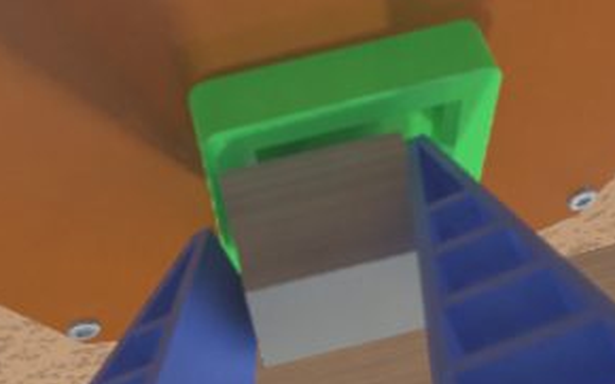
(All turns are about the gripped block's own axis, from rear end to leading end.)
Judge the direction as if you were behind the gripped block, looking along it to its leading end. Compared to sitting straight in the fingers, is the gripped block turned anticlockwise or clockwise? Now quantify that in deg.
clockwise, 20°

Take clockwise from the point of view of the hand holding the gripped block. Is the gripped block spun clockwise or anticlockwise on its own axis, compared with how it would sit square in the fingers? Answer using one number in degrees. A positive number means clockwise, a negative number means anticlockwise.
20
